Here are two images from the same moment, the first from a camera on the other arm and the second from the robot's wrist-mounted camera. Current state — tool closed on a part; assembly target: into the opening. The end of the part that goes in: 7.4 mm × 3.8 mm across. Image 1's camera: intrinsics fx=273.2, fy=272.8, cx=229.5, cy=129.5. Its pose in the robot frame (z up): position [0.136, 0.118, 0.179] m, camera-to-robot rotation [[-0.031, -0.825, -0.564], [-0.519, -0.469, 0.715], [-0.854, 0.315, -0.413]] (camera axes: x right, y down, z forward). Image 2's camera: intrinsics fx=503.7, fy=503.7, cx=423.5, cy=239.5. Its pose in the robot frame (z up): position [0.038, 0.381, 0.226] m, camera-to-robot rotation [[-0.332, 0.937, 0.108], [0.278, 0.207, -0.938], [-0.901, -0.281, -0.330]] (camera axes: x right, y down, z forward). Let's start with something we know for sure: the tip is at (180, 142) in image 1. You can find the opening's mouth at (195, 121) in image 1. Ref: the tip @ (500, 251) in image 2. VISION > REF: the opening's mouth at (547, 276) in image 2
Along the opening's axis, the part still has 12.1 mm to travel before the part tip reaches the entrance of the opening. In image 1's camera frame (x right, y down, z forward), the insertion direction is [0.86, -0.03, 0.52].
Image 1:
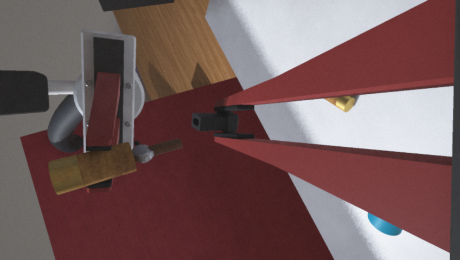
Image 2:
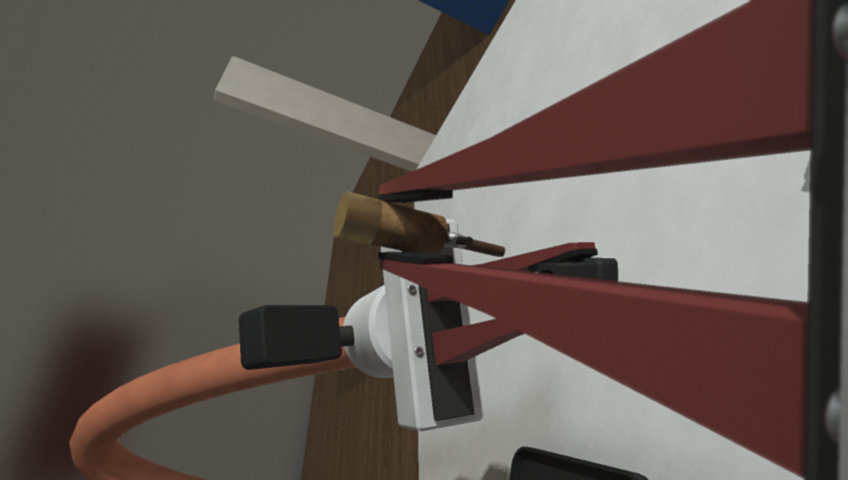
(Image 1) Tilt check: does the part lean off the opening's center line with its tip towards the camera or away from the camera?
Towards

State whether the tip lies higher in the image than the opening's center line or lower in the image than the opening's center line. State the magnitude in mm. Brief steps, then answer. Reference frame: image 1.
Tip at (180, 142), opening at (195, 121)
Gap along the axis ≈ 12.1 mm
Pushed straight in, it lands at (201, 141)
Its miss has a component of 19.8 px down in the image
Scale that way ≈ 1.83 px/mm
Offset = 19.8 / 1.83 = 10.8 mm
So: 10.8 mm lower

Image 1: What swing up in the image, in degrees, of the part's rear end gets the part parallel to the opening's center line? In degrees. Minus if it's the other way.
12

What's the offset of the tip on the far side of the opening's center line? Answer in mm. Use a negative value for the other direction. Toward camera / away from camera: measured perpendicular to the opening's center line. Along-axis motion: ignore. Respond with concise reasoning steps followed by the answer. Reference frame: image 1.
Image 1: tip at (180, 142), opening at (195, 121)
Image 2: tip at (500, 251), opening at (547, 276)
Let g be the gap along the axis, d the offset away from image 1's camera, and s the offset downward in image 1
s ≈ 10.8 mm
In image 1 it looks 8.1 mm out along the axis: 0.91 g + 0.41 d - 0.02 s = 8.1
In image 2 it looks 15.1 mm out along the axis: 0.83 g - 0.54 d + 0.12 s = 15.1
Solving: g = 12.2 mm, d = -6.8 mm
So: -6.8

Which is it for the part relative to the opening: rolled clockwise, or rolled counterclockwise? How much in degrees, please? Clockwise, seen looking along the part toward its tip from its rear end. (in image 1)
2 deg clockwise

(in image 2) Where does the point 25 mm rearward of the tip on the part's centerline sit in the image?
(434, 236)

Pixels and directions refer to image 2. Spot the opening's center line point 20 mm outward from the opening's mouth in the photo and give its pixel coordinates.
(493, 278)

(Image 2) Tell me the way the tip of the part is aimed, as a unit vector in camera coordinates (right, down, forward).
[0.91, 0.21, 0.35]

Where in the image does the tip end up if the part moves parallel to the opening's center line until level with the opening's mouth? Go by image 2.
(530, 250)

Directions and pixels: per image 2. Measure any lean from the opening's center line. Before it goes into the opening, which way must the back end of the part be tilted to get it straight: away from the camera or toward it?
The back end must be tilted 2° away from the camera.

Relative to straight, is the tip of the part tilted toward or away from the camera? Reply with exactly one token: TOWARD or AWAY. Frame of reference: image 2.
AWAY
